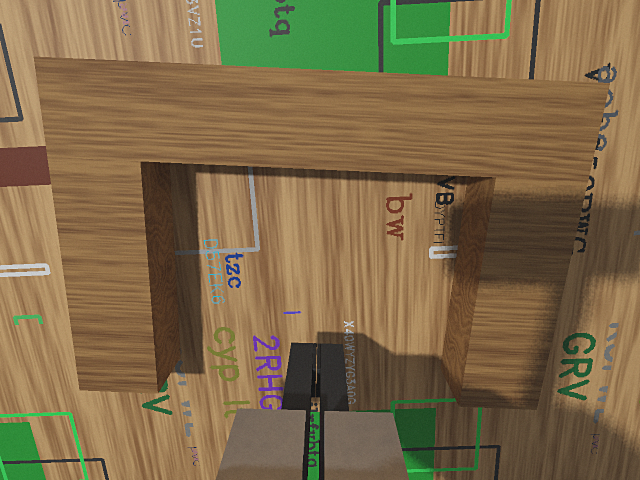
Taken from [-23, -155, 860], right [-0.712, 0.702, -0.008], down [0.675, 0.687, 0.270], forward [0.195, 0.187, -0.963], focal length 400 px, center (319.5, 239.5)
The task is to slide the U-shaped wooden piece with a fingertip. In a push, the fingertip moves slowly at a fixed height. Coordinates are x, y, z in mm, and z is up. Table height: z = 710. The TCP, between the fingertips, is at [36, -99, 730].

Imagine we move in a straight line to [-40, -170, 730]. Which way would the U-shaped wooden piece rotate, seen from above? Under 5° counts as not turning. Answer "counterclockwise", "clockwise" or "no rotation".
no rotation

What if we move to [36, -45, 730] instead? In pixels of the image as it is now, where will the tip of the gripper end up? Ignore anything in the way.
[413, 442]

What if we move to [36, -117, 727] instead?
[282, 320]
